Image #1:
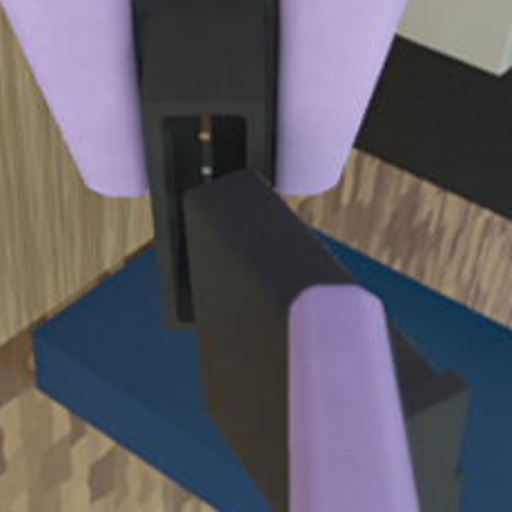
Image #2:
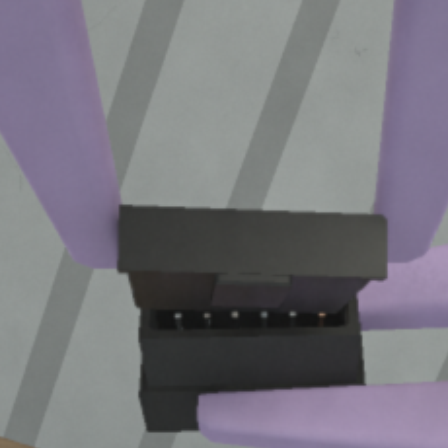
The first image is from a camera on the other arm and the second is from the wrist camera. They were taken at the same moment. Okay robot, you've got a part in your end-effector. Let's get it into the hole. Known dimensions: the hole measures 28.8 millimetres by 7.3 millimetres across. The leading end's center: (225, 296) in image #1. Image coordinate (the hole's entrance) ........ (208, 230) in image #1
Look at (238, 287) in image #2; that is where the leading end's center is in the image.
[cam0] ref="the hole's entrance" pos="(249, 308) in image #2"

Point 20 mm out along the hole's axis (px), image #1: (205, 415)
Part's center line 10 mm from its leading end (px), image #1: (281, 370)
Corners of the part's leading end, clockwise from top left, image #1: (180, 189), (254, 161), (261, 382), (201, 409)
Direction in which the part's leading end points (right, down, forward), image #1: [-0.47, -0.62, 0.63]
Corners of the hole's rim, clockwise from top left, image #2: (151, 290), (347, 286), (350, 326), (148, 330)
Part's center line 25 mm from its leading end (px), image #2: (252, 248)
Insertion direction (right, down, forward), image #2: [0.00, 0.56, 0.83]
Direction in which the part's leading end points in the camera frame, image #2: [-0.12, 0.10, 0.99]
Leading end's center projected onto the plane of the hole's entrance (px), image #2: (240, 317)
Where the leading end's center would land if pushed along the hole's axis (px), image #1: (225, 239)

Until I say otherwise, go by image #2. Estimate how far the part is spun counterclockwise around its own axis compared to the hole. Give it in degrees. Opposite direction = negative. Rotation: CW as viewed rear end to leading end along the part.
0

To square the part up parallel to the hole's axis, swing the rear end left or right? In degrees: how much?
Left, 5 degrees

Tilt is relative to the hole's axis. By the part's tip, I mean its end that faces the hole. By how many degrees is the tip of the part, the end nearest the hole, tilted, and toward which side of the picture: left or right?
5° to the left

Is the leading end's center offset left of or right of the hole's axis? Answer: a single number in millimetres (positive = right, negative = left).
-1.4

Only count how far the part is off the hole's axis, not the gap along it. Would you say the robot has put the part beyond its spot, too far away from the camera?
No

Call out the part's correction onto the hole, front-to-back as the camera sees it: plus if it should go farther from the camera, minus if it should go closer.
+1.5 mm

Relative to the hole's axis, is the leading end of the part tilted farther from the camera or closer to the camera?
Farther

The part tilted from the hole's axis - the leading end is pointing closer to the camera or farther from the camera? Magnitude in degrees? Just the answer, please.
Farther, 29 degrees

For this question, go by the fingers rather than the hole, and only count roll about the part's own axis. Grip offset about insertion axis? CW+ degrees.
+2°

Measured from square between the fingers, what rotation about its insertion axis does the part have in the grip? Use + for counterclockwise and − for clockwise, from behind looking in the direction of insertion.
-2°
